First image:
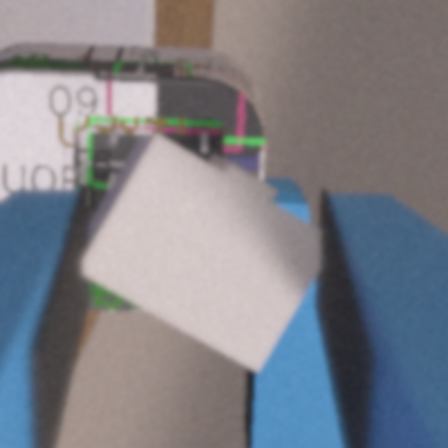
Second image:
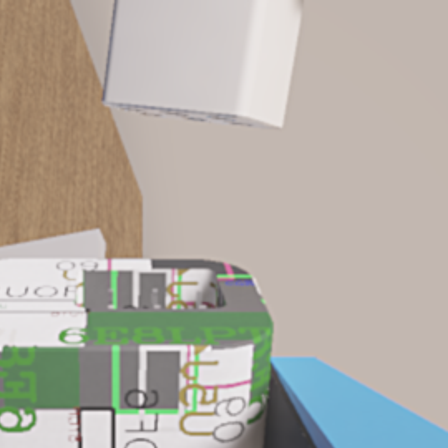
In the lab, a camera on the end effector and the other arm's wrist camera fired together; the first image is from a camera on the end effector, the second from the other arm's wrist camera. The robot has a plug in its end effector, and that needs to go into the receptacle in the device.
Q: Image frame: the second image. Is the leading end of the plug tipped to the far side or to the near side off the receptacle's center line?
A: near side
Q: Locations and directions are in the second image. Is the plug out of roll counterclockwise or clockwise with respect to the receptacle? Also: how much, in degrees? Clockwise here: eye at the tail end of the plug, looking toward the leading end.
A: clockwise, 29.3°
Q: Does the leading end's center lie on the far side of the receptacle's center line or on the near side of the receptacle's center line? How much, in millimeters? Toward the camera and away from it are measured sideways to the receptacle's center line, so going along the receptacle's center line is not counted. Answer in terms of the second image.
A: far side, 0.8 mm
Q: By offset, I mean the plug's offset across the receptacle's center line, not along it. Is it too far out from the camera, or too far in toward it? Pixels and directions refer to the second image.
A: Too far out from the camera, 0.8 mm.
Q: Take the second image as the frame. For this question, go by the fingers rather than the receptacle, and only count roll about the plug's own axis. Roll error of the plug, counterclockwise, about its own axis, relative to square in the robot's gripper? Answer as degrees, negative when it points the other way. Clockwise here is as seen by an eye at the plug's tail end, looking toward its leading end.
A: -29.9
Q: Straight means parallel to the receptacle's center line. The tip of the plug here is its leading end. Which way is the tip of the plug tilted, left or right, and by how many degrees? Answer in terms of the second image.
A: Left, 6.5 degrees
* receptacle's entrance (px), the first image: (148,173)
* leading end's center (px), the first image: (183,228)
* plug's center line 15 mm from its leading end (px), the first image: (201,247)
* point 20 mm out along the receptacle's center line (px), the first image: (139,225)
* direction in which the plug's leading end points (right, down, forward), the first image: [-0.12, -0.14, 0.98]
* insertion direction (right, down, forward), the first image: [0.02, -0.35, 0.94]
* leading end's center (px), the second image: (192,117)
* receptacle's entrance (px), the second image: (148,287)
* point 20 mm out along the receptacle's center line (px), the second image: (151,133)
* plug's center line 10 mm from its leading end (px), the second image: (205,30)
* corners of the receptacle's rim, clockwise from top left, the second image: (76,269), (215,269), (227,308), (73,308)
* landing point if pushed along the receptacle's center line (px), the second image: (185,286)
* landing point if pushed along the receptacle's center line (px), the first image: (187,171)
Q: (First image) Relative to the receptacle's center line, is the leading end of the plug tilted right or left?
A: left
